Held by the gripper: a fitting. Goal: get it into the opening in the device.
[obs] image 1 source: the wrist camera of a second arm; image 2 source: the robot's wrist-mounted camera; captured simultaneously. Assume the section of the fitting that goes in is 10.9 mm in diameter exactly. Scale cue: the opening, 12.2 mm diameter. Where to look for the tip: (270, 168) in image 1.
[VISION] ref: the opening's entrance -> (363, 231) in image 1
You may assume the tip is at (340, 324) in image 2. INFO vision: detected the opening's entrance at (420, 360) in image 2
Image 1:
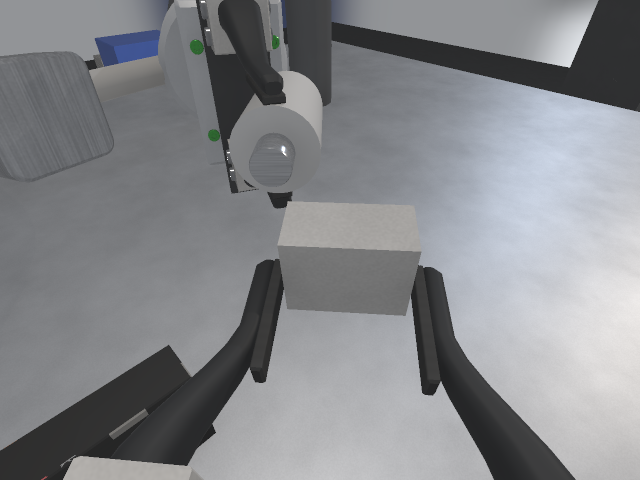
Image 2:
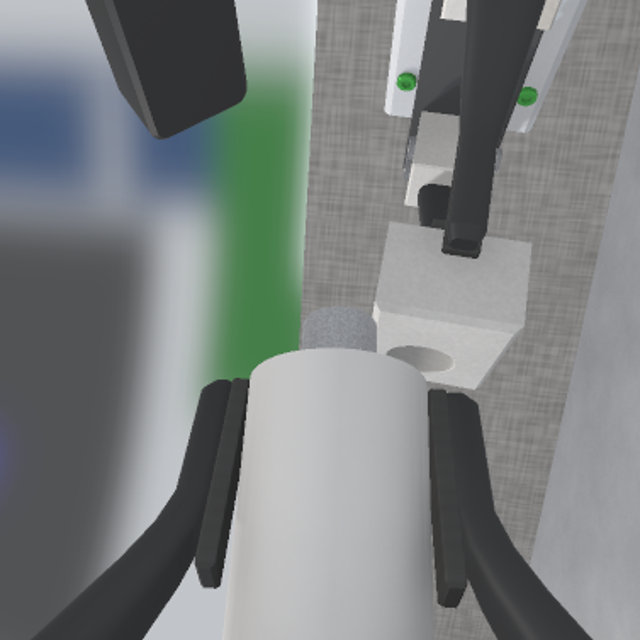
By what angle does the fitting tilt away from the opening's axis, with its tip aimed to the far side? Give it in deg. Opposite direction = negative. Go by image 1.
-9
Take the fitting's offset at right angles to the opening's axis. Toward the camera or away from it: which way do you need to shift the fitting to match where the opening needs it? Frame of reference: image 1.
Away
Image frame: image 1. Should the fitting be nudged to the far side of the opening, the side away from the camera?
Yes
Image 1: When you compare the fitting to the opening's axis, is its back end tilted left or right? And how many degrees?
Left, 3°
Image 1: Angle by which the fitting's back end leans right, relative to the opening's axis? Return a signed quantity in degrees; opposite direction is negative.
-3
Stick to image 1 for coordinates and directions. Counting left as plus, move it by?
-25.3 mm
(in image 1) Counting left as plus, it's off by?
25.3 mm
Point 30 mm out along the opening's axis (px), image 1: (363, 166)
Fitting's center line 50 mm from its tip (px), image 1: (288, 109)
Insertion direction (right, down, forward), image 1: [-0.09, 0.70, -0.71]
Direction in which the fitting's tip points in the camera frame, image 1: [-0.02, 0.59, -0.81]
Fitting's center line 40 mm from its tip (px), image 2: (328, 619)
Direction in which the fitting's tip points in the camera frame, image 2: [0.07, -0.90, 0.42]
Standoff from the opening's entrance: 6.1 mm
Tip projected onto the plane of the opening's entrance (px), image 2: (347, 287)
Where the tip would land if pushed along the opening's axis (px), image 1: (265, 183)
